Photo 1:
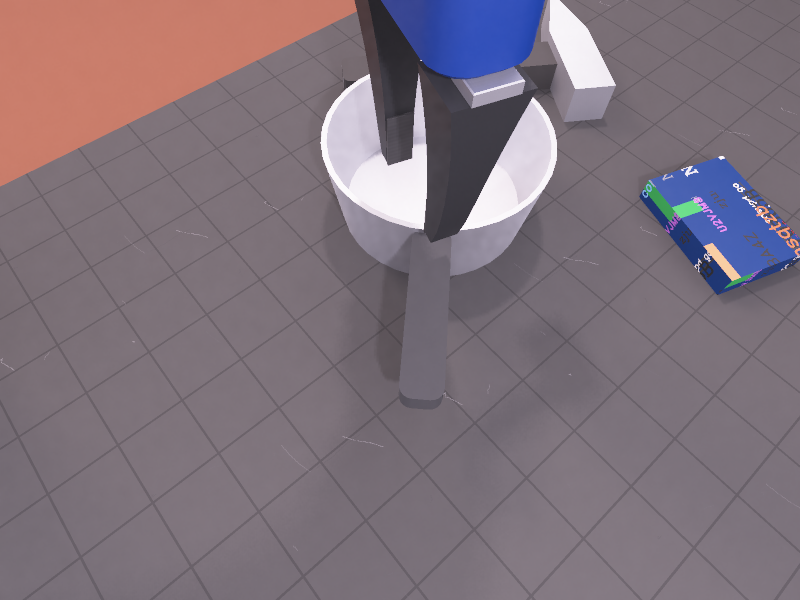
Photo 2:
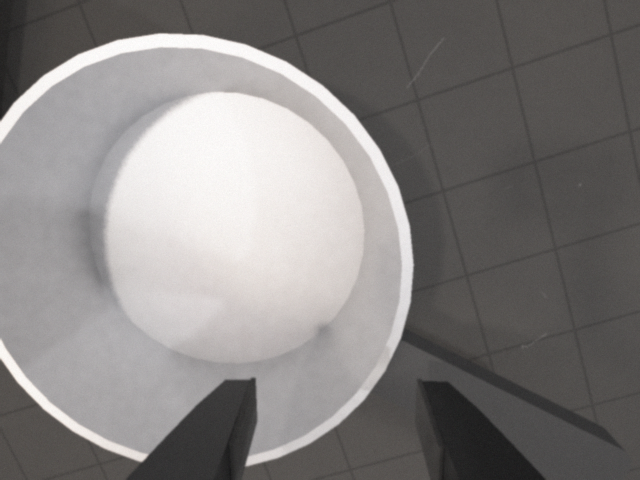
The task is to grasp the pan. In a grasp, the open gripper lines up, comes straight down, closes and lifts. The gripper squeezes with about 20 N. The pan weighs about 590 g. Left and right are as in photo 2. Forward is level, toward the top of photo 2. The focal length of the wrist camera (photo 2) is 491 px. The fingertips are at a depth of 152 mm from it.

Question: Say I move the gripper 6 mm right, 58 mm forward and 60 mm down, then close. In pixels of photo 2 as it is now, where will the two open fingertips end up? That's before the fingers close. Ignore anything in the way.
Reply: [291, 190] and [413, 189]

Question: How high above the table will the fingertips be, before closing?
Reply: 16 mm

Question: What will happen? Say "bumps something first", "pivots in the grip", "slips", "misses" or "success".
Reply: pivots in the grip

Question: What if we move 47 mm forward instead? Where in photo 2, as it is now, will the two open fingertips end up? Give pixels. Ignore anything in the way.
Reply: [252, 250] and [422, 250]

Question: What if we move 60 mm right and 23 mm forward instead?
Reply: [457, 331] and [626, 332]

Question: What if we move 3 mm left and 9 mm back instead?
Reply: [247, 426] and [404, 428]

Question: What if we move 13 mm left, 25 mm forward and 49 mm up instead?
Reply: [151, 417] and [393, 420]
